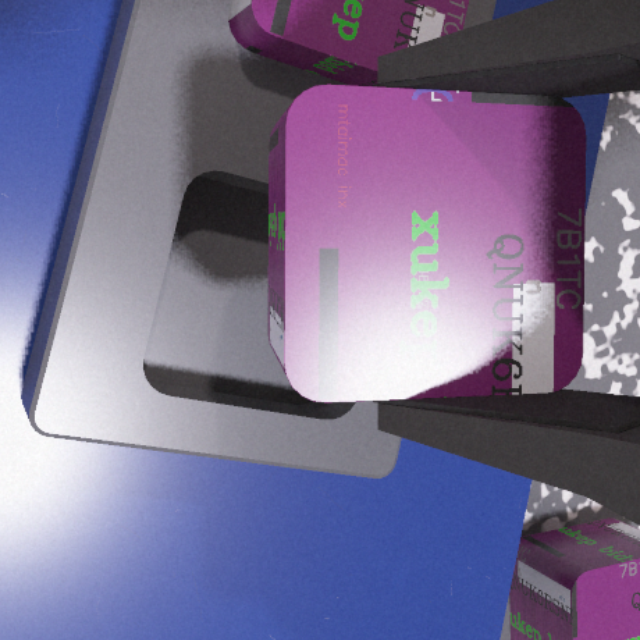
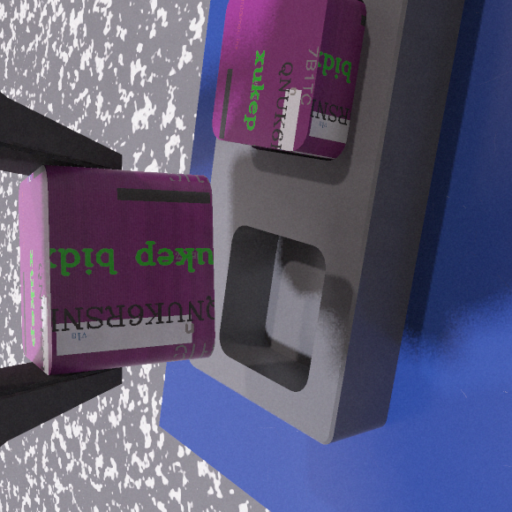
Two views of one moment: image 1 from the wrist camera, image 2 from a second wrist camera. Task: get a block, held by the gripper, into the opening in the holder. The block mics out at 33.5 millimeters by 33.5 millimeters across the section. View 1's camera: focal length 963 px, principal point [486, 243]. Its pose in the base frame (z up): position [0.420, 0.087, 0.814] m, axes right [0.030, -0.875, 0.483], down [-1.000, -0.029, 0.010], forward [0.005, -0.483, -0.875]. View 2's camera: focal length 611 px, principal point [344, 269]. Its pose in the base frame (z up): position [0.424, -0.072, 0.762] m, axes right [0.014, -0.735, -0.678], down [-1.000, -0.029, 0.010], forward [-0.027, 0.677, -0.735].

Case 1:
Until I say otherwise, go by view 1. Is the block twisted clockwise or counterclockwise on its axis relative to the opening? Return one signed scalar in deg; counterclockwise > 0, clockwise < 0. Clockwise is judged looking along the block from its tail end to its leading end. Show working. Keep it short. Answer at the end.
Across its leading end, its midline runs from [393, 363] to [396, 115]
Matched to the opening, that would run from [365, 360] to [423, 119]
So it's rolled about 13° counterclockwise
Answer: 13
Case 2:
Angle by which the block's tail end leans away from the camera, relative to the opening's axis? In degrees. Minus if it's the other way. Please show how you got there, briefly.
Leading end at [395, 239]
20 mm back along its center line: [428, 243]
If it were straight, that would be at [463, 240]
The difference has a component of 32.8 px toward the camera
At about 7.71 px/mm, that's 32.8 / 7.71 = 4.3 mm
Its tail end leans asin(4.3 / 20) = 12° that way, so its leading end points away from the camera
Answer: -12
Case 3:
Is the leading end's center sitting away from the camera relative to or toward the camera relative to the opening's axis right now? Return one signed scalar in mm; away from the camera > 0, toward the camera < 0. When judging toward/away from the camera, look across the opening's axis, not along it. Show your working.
View 1: leading end at [395, 239], opening at [275, 299]
View 2: leading end at [180, 266], opening at [267, 305]
Let g be the gap along the axis, d the offset away from view 1's camera, and s the offset downward in view 1
s ≈ -10.4 mm
In view 1 it looks 13.7 mm out along the axis: 0.29 g + 0.95 d + 0.11 s = 13.7
In view 2 it looks 16.8 mm out along the axis: 0.77 g - 0.63 d + 0.13 s = 16.8
Solving: g = 29.1 mm, d = 6.7 mm
Answer: 6.7
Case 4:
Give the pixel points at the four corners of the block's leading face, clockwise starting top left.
[269, 110], [514, 120], [511, 359], [267, 366]
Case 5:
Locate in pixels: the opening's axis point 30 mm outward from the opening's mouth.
[342, 313]
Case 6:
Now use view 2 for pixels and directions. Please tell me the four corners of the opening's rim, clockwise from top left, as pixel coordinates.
[234, 222], [329, 250], [305, 398], [217, 350]
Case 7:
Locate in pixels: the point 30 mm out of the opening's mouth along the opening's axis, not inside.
[156, 312]
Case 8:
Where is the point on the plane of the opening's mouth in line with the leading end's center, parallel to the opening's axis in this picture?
[289, 265]
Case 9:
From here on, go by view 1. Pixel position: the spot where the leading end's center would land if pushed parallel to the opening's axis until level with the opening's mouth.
[323, 238]
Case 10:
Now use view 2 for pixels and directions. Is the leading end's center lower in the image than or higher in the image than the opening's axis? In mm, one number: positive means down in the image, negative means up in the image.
-9.3
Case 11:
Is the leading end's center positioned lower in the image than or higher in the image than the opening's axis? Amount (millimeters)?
Higher, 9.3 mm
